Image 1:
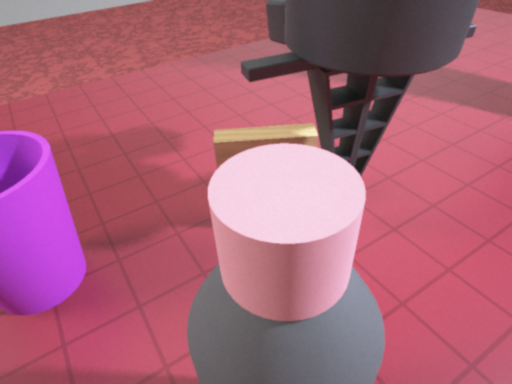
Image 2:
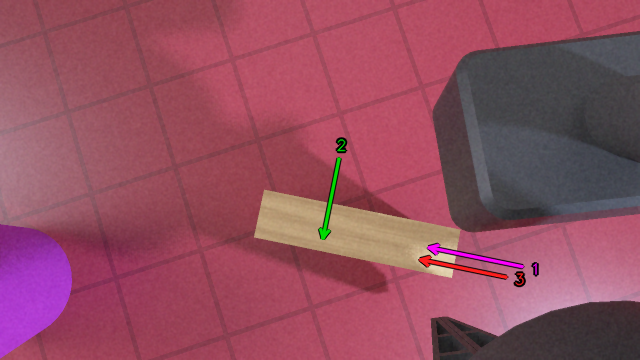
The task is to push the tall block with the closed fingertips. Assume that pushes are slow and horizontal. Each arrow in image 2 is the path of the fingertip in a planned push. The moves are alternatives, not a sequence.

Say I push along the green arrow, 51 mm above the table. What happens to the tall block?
It starts to tip over.

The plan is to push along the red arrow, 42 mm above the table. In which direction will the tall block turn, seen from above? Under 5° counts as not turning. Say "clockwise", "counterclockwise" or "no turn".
no turn
